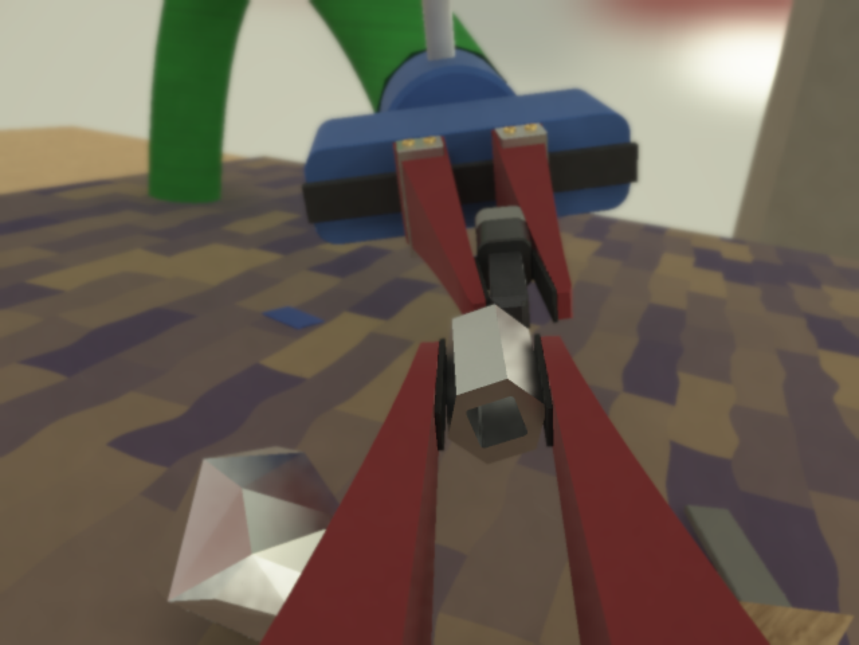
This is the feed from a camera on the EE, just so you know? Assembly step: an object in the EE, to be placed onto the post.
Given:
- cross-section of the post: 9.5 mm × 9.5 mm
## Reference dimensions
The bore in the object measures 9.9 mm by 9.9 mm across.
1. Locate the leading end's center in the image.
(486, 342)
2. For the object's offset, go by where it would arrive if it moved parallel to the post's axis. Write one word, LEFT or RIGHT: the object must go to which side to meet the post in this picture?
RIGHT
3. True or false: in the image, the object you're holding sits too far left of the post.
True
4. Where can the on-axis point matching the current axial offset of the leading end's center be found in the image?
(513, 340)
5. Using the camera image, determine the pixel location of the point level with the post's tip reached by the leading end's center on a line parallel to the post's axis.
(485, 319)
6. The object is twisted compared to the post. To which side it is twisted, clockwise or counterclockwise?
Counterclockwise
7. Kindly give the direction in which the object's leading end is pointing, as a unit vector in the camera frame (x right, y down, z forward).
[0.00, -0.47, 0.88]
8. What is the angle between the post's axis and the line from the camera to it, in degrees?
27
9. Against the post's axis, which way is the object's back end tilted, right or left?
right
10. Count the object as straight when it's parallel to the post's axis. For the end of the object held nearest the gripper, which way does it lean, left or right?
right
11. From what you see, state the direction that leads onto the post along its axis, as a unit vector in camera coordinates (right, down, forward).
[0.05, -0.45, 0.89]
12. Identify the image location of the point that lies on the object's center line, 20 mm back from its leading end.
(492, 389)
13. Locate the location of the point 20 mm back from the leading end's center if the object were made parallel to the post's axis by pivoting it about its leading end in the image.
(488, 388)
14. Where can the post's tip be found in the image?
(511, 317)
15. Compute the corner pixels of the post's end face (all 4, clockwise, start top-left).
(494, 304), (525, 301), (527, 329), (496, 332)
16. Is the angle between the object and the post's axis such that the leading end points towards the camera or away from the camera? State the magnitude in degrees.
1° towards
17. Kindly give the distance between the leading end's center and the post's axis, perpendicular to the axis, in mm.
6.4
